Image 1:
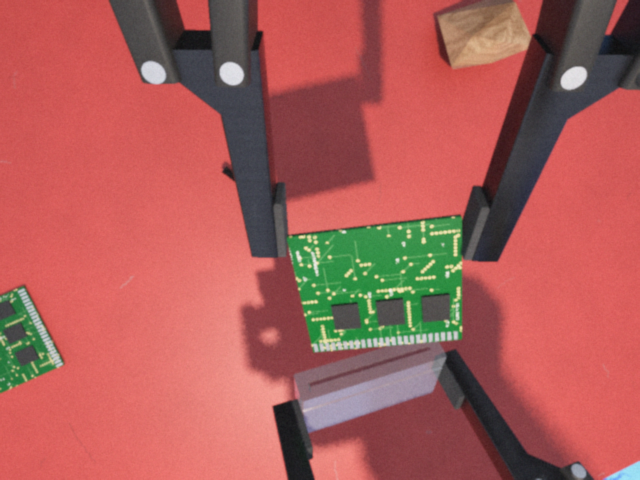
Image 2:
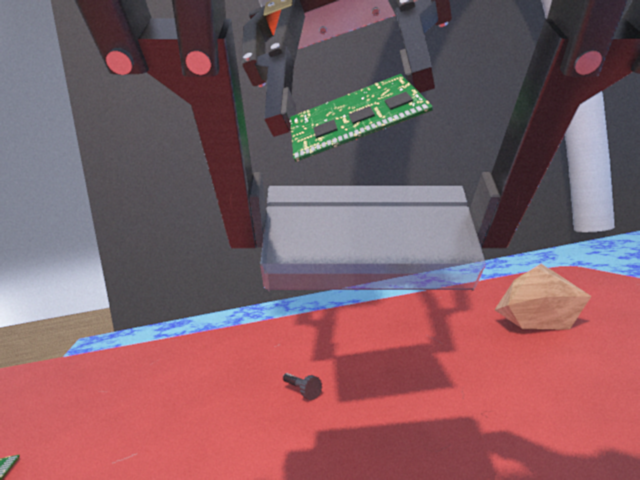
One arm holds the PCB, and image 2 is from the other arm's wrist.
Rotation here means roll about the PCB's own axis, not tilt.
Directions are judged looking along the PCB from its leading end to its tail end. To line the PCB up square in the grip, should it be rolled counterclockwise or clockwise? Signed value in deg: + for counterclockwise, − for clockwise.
-1
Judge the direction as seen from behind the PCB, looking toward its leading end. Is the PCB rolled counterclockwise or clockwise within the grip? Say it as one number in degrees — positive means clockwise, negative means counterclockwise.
1
